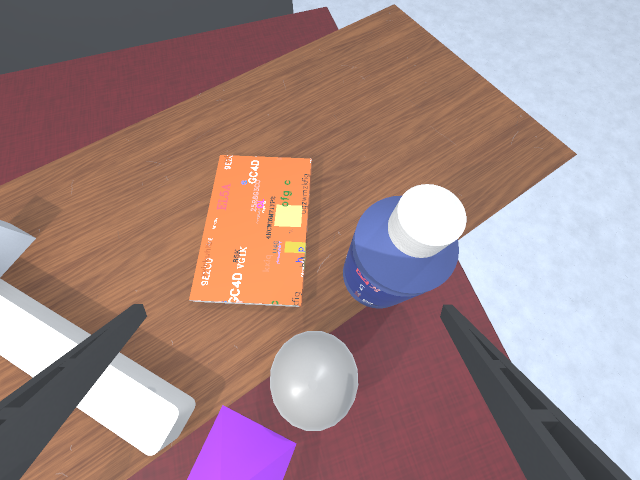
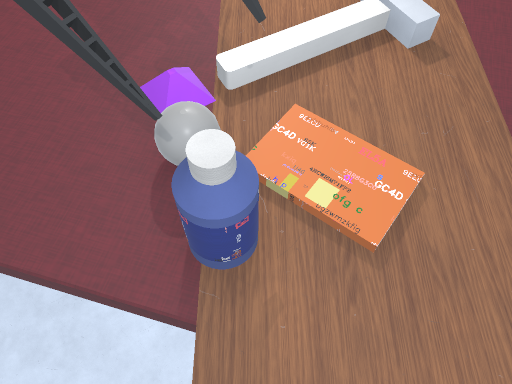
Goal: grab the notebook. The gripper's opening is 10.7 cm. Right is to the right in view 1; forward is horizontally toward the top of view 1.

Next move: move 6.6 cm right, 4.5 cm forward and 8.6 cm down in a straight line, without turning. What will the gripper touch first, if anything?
Nothing
